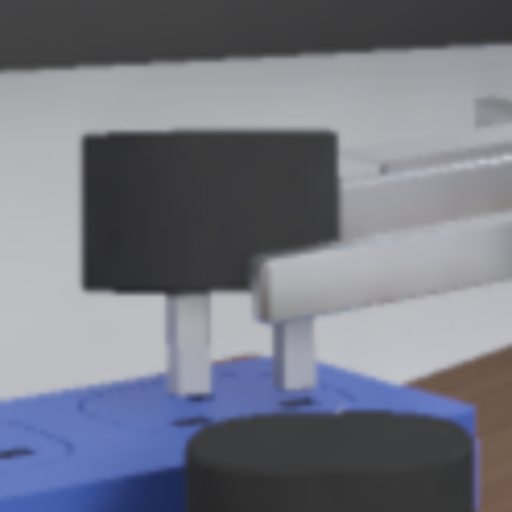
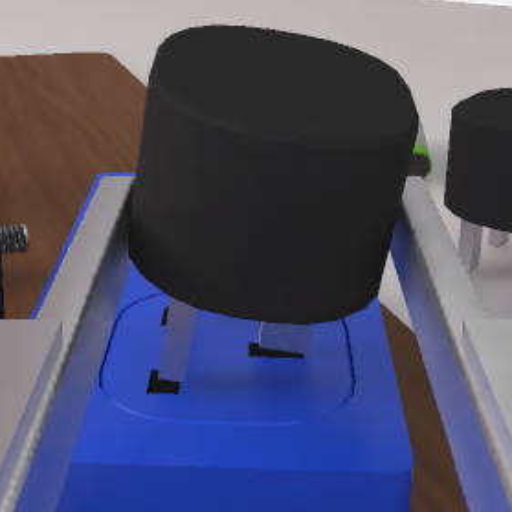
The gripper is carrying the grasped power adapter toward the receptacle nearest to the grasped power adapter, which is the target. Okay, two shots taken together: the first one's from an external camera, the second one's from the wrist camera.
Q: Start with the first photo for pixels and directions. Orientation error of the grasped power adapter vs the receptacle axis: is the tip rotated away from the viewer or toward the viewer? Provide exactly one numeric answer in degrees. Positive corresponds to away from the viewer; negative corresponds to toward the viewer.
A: -10
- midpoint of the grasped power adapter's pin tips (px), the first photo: (212, 391)
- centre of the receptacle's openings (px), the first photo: (215, 402)
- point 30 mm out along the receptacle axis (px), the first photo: (212, 233)
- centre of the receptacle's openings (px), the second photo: (229, 349)
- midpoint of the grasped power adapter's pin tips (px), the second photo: (236, 339)
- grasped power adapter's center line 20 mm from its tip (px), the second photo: (257, 230)
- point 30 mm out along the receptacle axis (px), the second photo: (233, 173)
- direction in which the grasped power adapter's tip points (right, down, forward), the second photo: [-0.17, 0.90, 0.40]
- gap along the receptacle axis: 1.8 mm
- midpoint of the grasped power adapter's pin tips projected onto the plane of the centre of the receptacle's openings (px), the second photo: (236, 349)
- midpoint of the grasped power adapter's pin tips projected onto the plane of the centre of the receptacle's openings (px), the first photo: (212, 401)
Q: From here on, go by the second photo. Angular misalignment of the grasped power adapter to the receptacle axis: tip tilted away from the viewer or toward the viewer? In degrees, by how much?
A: 6° away
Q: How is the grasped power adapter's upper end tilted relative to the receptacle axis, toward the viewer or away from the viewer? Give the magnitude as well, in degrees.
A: 6° toward
